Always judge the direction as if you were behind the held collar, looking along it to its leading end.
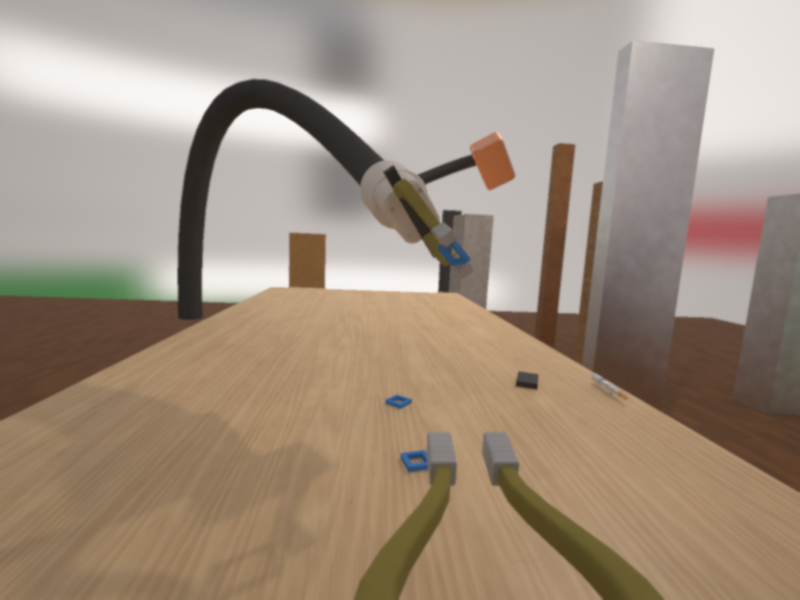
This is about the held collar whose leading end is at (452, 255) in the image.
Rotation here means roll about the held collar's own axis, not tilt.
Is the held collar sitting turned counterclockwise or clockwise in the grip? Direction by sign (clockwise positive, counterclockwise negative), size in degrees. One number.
+16
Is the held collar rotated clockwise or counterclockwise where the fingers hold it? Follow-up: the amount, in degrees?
Clockwise, 16°
